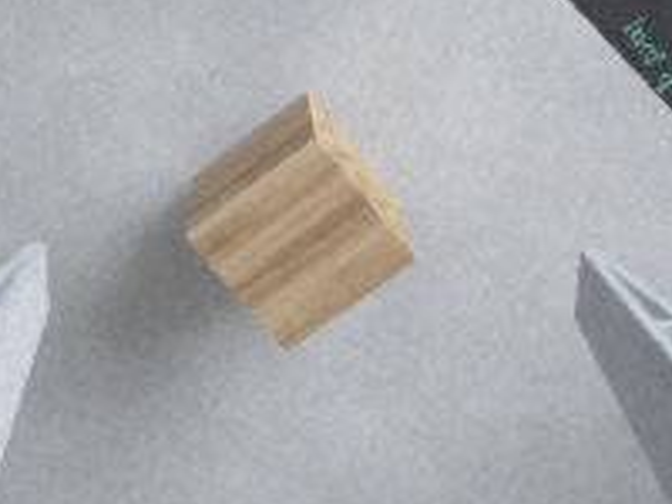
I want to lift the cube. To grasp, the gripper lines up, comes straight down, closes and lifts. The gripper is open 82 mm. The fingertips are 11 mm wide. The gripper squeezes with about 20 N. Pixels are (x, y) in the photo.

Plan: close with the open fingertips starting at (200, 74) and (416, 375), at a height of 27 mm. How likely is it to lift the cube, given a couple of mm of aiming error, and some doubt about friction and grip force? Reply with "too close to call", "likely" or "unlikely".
likely
